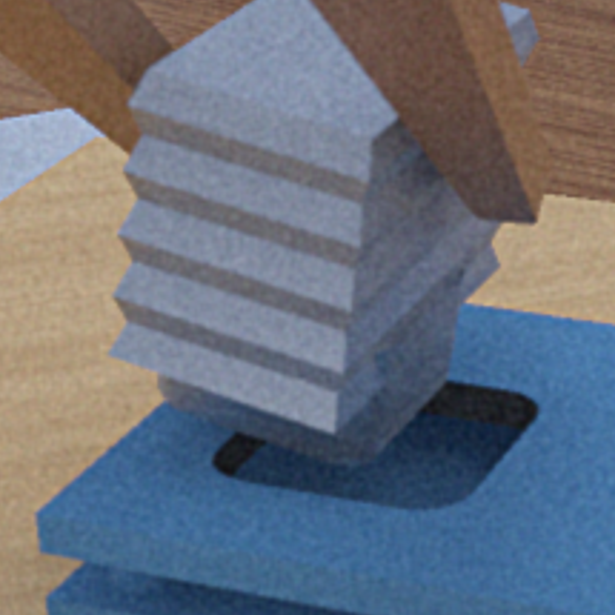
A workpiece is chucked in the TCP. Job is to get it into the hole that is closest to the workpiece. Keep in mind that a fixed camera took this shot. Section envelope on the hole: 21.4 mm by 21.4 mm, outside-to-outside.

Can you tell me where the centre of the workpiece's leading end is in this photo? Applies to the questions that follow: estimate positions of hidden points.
(304, 388)

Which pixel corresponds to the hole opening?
(378, 433)

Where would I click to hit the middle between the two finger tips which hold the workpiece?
(367, 187)

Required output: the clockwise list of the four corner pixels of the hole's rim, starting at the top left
(192, 472), (313, 359), (555, 396), (451, 518)

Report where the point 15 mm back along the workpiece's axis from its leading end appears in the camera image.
(325, 219)

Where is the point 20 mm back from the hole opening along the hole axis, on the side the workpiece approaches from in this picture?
(366, 194)

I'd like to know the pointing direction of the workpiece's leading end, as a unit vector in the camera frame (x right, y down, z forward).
[-0.15, 0.84, 0.52]

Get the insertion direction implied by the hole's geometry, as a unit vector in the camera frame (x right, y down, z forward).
[0.02, 0.89, 0.46]

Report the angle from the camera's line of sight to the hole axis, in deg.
63

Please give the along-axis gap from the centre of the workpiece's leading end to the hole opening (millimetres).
1.8

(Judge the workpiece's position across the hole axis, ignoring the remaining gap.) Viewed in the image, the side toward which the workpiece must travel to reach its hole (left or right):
Right

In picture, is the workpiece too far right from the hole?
No

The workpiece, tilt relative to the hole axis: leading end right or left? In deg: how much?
9° left

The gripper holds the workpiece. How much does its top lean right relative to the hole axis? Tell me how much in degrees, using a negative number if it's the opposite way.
9

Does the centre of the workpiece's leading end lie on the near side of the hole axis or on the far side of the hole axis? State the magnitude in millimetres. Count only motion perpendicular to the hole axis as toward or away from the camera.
5.1 mm to the far side

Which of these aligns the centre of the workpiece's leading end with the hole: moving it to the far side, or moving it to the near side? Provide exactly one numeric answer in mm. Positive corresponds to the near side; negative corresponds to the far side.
5.1

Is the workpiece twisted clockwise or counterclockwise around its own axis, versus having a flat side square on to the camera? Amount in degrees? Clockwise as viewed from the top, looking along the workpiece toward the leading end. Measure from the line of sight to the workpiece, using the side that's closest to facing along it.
22° clockwise

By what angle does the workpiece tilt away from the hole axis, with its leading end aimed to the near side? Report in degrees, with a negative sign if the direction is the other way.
-5

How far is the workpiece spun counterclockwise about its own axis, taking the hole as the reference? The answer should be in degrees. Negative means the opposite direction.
0
